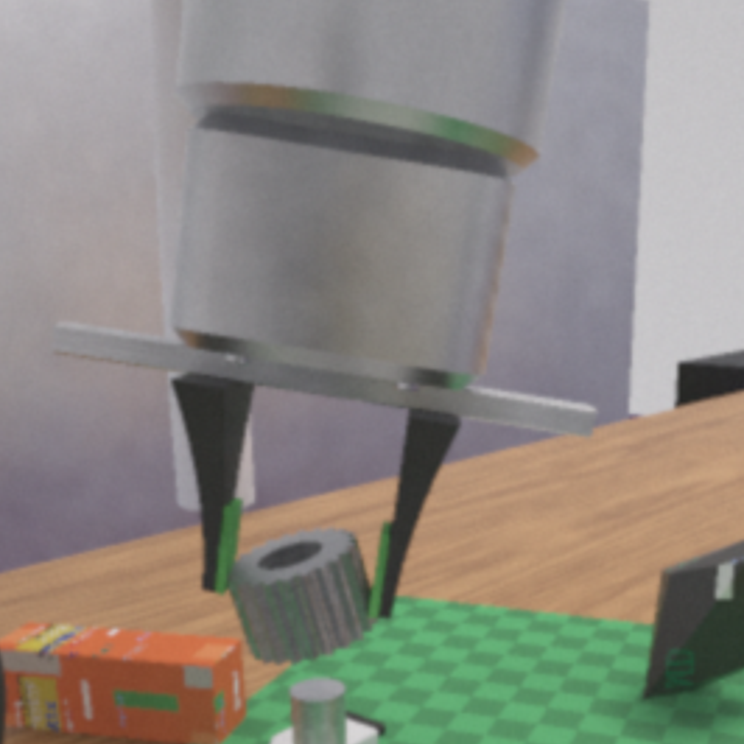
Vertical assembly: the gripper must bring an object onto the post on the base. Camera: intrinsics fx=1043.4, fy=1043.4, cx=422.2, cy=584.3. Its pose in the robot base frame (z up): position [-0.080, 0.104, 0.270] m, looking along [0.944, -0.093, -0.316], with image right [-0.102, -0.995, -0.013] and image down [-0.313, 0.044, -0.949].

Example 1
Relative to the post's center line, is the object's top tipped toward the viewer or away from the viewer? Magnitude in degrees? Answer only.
3 degrees toward

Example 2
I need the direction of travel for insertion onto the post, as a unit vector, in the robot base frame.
[0.00, 0.00, -1.00]

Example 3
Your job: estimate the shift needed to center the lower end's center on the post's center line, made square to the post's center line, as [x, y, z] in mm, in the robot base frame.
[0.0, 0.0, 0.0]

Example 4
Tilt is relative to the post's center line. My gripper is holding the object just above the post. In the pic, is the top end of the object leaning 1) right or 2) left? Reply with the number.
2

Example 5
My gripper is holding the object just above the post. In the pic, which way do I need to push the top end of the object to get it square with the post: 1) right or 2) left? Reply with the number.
1
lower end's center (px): (314, 632)
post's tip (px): (317, 689)
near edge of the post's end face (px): (318, 700)
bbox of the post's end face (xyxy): [289, 678, 344, 700]
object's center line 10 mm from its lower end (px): (302, 592)
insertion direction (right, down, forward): [0.01, 0.95, 0.32]
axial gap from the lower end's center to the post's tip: 14.2 mm
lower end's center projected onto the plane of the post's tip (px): (317, 689)
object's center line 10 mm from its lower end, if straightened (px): (312, 590)
